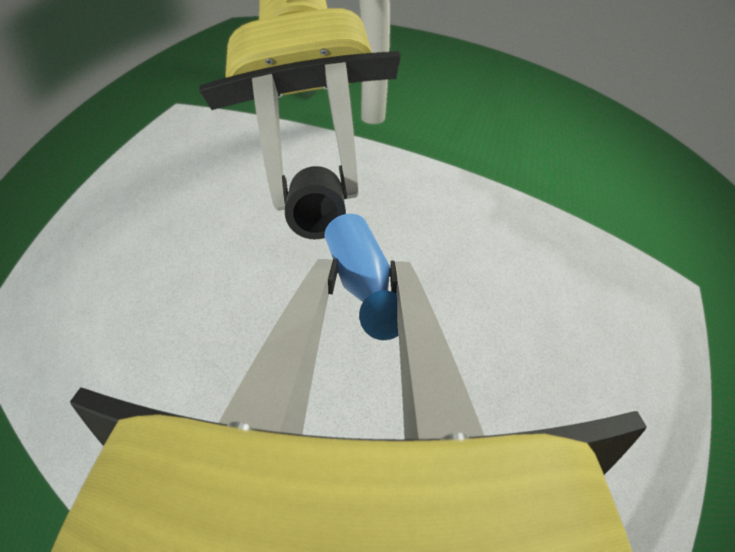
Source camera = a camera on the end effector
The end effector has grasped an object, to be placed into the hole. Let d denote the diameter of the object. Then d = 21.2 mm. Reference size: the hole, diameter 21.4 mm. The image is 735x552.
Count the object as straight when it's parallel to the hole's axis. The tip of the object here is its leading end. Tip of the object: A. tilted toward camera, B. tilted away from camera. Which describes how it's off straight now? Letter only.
A
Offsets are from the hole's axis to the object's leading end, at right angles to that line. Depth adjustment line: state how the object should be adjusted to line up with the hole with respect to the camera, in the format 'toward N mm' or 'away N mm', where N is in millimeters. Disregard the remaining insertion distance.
toward 7.4 mm
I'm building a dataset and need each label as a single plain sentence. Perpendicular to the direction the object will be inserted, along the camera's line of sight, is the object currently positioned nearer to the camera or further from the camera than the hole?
It is positioned further from the camera.
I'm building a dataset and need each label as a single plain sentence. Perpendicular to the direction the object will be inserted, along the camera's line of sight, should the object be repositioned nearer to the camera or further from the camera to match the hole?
It should be repositioned nearer to the camera.
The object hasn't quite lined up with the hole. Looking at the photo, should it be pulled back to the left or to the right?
It should be pulled back to the left.
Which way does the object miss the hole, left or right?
right
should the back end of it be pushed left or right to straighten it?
left
